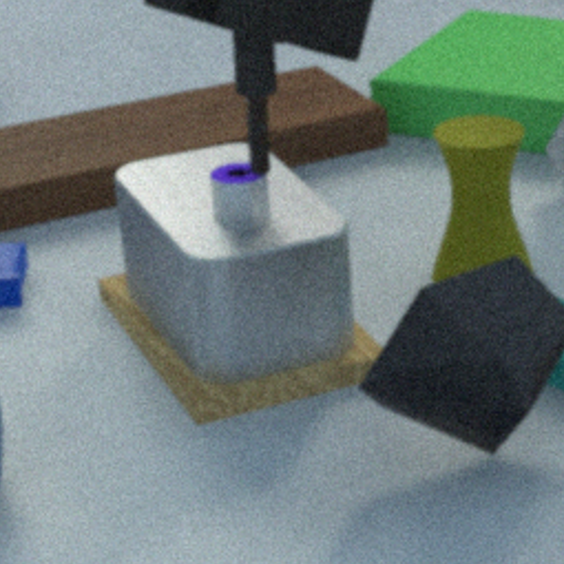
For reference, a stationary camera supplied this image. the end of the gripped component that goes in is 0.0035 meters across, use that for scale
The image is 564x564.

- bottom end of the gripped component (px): (260, 173)
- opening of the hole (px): (238, 173)
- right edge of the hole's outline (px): (250, 172)
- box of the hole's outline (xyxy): [227, 168, 250, 177]
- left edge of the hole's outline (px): (227, 173)
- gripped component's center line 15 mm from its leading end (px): (256, 85)
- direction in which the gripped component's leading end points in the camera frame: [-0.01, 0.95, 0.33]
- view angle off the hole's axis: 68 degrees

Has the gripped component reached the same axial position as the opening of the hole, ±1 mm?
yes
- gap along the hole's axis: 0.7 mm
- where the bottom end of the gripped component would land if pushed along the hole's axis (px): (260, 177)

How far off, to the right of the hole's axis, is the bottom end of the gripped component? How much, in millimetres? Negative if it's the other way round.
+3.6

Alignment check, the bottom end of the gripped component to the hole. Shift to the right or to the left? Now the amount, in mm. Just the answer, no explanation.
3.6 mm left

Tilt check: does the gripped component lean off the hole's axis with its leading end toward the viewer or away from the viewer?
toward

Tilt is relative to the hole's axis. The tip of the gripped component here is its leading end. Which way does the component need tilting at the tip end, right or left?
Right

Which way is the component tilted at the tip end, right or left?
Left
